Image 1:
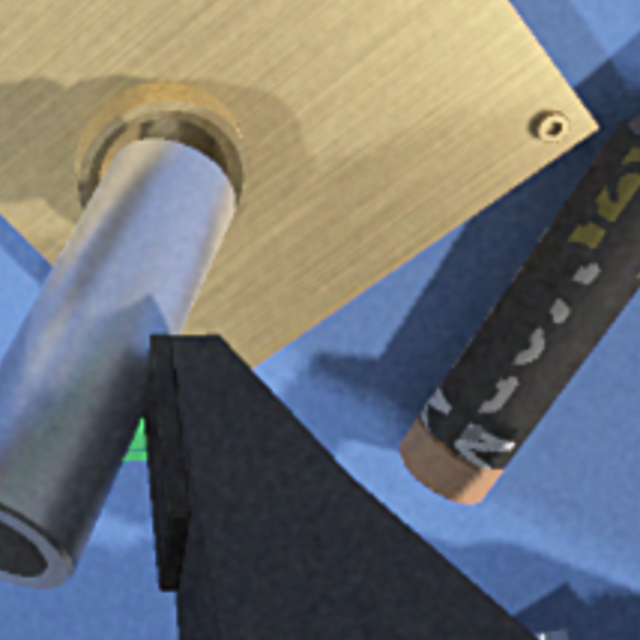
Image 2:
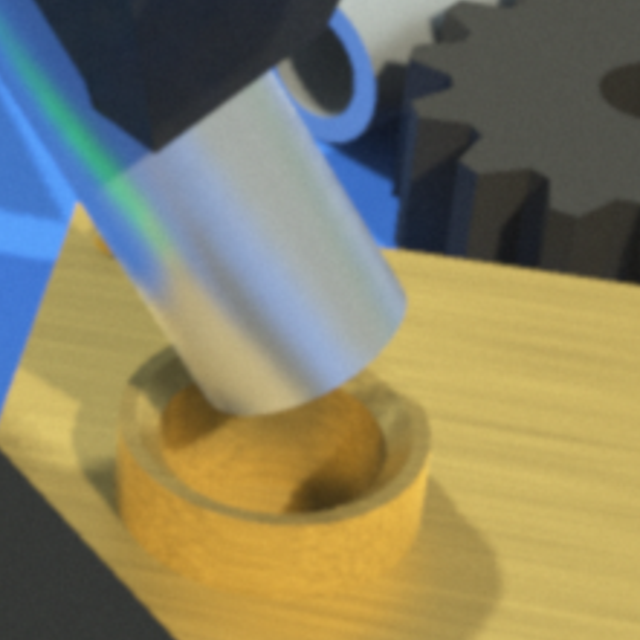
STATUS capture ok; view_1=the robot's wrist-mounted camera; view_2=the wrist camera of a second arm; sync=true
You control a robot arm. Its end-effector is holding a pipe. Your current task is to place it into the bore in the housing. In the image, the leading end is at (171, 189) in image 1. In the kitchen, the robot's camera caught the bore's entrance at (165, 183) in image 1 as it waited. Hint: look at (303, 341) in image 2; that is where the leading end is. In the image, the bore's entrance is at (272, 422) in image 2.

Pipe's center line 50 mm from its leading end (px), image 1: (31, 469)
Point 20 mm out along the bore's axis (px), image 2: (291, 242)
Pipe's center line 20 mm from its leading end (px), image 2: (191, 163)
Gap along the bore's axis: 0.80 cm
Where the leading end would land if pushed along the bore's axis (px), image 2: (295, 411)
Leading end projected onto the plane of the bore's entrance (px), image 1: (165, 167)
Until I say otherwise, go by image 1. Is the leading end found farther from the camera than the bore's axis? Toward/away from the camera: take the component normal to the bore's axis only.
No
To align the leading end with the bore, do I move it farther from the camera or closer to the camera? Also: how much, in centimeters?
Farther, 0.25 cm
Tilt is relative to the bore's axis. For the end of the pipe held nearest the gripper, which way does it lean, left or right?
left
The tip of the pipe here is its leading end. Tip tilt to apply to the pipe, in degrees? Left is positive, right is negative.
+29.3°
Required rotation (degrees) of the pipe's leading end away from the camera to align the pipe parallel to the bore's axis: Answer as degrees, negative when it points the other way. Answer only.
14.5
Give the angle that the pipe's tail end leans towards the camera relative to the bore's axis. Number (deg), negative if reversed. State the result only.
-14.5
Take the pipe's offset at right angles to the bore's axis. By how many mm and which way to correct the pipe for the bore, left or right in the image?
0.6 mm left
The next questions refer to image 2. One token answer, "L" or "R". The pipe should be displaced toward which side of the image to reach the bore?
L
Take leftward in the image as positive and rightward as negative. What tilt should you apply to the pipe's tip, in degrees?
32.2°
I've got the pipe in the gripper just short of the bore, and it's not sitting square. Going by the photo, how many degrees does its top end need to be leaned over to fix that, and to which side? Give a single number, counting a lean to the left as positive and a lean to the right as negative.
-32.2°
